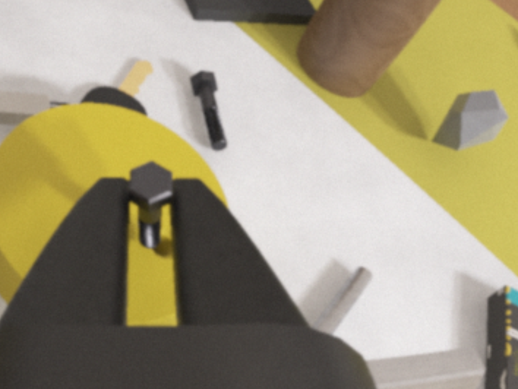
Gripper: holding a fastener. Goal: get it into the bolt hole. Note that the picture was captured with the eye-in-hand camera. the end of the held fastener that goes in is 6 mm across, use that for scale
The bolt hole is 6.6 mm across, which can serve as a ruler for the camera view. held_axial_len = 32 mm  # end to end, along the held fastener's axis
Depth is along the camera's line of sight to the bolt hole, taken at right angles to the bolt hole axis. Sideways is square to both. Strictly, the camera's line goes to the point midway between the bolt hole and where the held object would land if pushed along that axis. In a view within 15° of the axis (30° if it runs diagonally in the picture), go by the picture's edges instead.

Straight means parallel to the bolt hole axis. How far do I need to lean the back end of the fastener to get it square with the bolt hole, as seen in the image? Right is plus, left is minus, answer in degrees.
11°
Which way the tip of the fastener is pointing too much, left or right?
It points too much to the right.
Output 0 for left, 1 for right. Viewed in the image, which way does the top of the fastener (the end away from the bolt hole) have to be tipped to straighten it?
1
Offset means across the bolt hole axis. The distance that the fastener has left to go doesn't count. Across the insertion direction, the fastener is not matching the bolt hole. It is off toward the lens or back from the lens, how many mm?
Toward the lens, 3.3 mm.
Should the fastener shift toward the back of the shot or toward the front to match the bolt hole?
Toward the back
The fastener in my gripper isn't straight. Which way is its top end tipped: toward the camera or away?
Toward the camera.
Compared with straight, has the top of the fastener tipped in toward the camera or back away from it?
It has tipped 15 degrees in toward the camera.
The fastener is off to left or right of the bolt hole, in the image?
Left
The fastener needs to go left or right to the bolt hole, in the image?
Right
